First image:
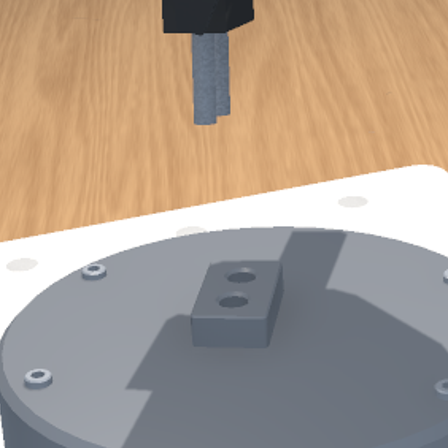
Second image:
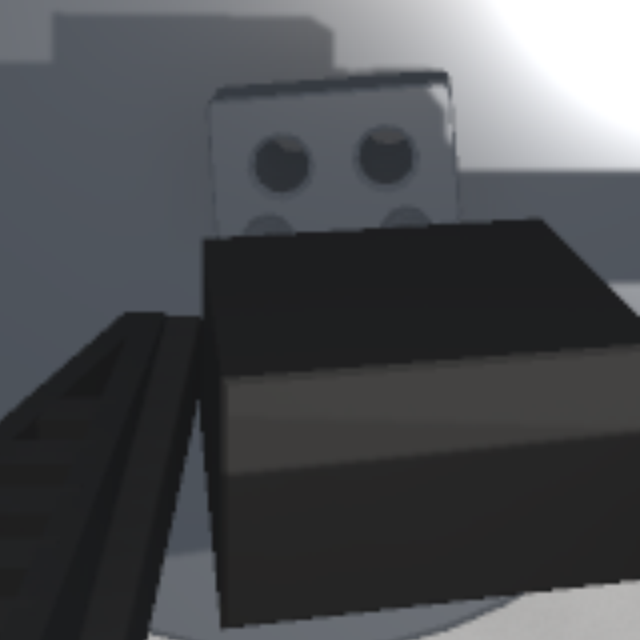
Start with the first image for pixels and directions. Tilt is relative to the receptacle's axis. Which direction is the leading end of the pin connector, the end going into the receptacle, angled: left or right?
left
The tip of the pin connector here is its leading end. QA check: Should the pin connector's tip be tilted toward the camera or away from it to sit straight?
The tip should be tilted 11° away from the camera.
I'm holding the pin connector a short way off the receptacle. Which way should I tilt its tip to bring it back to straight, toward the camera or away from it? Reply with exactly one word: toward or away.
away
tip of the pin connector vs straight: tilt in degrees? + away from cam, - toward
-11°
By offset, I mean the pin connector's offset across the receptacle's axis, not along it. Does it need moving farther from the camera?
No.
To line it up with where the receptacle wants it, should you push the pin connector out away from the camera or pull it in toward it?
Pull in
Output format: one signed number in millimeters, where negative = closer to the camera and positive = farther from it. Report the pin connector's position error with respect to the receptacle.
3
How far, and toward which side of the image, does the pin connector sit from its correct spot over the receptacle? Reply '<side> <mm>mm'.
left 3mm
